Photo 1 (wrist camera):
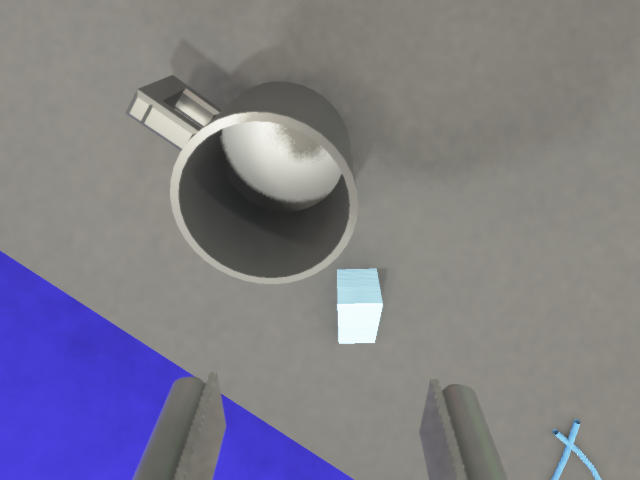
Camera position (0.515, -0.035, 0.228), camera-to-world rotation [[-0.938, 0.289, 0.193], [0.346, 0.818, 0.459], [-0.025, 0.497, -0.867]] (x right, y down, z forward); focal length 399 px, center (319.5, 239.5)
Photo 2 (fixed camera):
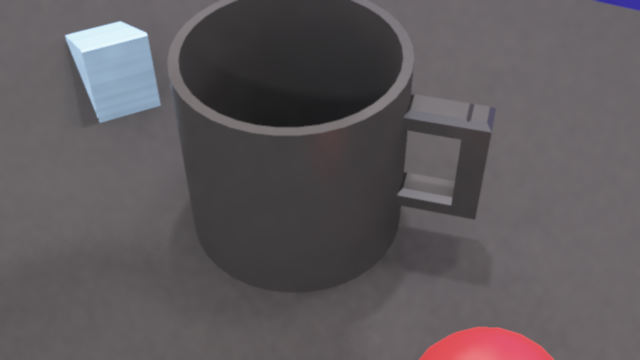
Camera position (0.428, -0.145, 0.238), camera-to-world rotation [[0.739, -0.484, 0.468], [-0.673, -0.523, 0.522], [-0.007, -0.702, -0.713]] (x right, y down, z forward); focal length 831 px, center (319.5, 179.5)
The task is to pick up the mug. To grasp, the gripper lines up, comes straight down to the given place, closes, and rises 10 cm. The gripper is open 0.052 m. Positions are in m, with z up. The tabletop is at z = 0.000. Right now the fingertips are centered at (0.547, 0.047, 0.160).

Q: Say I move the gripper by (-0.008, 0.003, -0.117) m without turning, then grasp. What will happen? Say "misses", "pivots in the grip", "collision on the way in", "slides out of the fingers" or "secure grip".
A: secure grip
